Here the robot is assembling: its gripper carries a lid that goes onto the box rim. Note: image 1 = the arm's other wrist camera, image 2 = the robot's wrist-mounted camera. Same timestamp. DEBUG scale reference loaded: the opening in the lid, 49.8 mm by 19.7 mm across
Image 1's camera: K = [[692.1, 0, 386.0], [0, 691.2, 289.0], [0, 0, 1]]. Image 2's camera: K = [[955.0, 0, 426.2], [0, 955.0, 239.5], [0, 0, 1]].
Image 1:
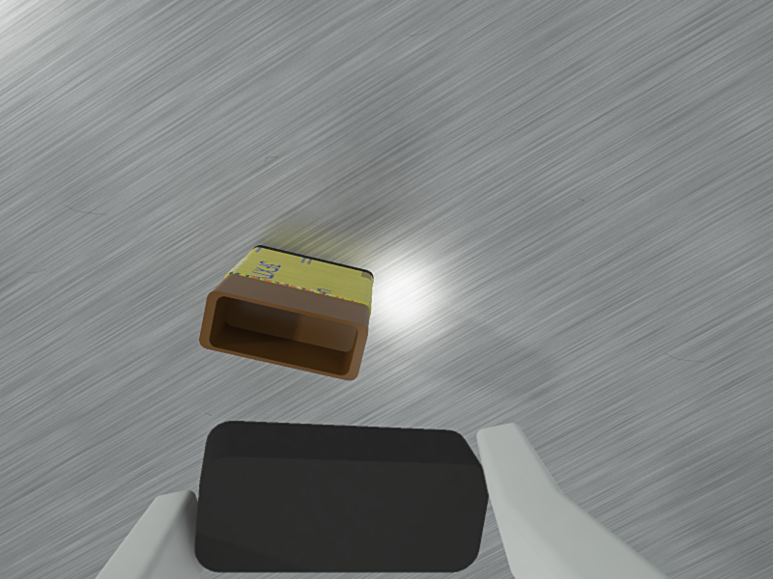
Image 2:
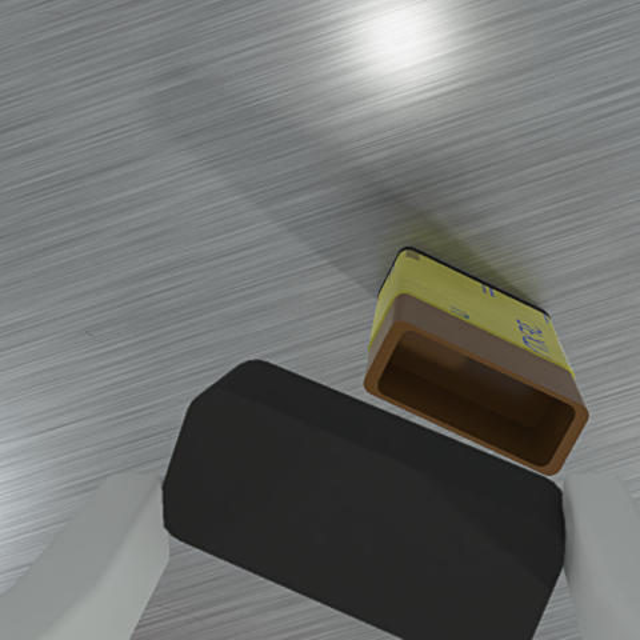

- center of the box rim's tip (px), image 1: [283, 336]
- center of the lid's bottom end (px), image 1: [337, 476]
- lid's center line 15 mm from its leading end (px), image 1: [346, 517]
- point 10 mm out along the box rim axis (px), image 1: [278, 346]
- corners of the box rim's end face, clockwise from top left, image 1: [208, 288], [370, 326], [356, 382], [197, 346]
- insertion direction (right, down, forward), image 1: [-0.01, -0.23, 0.97]
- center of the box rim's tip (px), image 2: [476, 399]
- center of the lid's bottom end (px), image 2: [378, 486]
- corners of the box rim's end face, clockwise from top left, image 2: [395, 316], [593, 410], [554, 479], [359, 388]
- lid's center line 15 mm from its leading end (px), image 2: [353, 531]
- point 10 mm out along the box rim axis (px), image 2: [478, 417]
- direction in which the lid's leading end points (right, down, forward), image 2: [0.17, -0.14, 0.98]
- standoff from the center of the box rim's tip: 68.6 mm
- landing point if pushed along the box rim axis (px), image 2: [394, 344]
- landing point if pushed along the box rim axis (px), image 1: [352, 363]
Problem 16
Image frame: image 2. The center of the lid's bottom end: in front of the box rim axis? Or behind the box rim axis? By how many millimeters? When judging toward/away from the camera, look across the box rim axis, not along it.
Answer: in front, 13.1 mm
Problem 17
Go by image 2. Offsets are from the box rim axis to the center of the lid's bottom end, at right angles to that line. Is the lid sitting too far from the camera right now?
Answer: No
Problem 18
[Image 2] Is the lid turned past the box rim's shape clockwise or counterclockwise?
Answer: counterclockwise
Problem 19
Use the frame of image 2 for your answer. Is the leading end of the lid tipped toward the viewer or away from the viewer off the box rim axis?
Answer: away
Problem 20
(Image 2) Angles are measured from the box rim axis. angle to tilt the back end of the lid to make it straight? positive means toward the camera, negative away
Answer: -3°
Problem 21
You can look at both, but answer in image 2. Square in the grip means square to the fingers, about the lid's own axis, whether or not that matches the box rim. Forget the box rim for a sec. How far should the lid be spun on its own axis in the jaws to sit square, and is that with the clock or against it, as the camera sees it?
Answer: 20 degrees against the clock
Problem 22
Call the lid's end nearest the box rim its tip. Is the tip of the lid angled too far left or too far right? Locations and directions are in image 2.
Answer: Too far right
